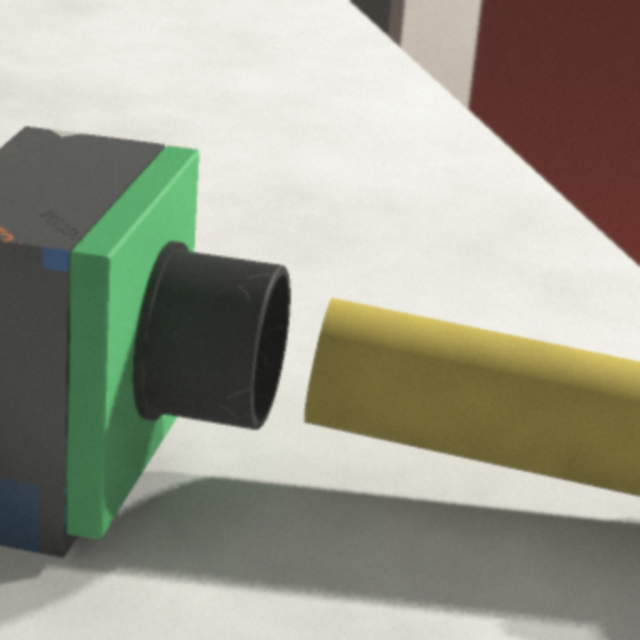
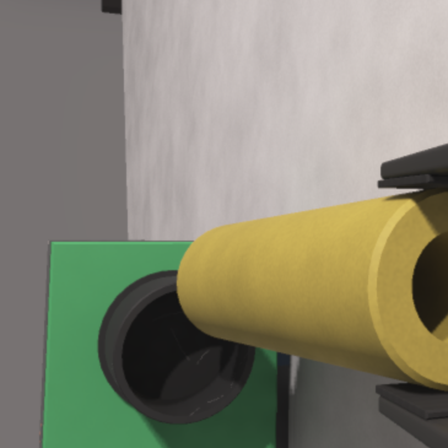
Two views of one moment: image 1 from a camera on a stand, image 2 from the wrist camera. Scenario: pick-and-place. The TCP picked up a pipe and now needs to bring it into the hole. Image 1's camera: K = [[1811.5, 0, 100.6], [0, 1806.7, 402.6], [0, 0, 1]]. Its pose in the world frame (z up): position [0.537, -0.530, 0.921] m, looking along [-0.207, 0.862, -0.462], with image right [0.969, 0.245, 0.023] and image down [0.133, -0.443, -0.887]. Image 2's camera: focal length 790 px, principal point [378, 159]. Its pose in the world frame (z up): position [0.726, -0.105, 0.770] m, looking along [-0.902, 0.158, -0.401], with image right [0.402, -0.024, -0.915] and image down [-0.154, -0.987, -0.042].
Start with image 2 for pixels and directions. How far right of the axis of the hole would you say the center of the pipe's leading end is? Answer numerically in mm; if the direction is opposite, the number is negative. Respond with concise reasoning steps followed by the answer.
Tip at [233, 281], hole at [186, 352]
Gap along the axis ≈ 8.3 mm
Pushed straight in, it lands at [227, 279]
Its miss has a component of 38.9 px right
Scale that way ≈ 3.32 px/mm
Offset = 38.9 / 3.32 = 11.7 mm
=> 11.7

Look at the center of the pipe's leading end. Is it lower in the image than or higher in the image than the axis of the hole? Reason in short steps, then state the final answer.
Tip at [233, 281], hole at [186, 352]
Gap along the axis ≈ 8.3 mm
Pushed straight in, it lands at [227, 279]
Its miss has a component of 70.7 px up in the image
Scale that way ≈ 3.36 px/mm
Offset = 70.7 / 3.36 = 21.0 mm
=> higher

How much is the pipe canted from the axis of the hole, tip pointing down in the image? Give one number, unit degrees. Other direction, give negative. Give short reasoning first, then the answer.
Tip at [233, 281]
50 mm back along its center line: [299, 282]
If it were straight, that would be at [283, 292]
The difference has a component of 9.5 px up in the image
At about 4.21 px/mm, that's 9.5 / 4.21 = 2.3 mm
Its rear end leans asin(2.3 / 50) = 3° that way, so its tip points down in the image
=> 3
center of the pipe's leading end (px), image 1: [318, 360]
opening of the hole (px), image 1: [271, 348]
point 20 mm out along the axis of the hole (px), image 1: [350, 360]
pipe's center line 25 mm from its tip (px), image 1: [413, 380]
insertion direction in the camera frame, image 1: [-0.95, -0.16, 0.27]
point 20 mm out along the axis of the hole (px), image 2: [200, 362]
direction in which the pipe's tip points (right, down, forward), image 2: [-0.48, 0.13, 0.87]
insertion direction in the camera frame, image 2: [-0.40, 0.08, 0.91]
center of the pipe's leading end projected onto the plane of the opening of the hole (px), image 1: [287, 355]

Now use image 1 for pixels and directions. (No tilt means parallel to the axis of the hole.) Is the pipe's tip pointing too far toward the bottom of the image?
No
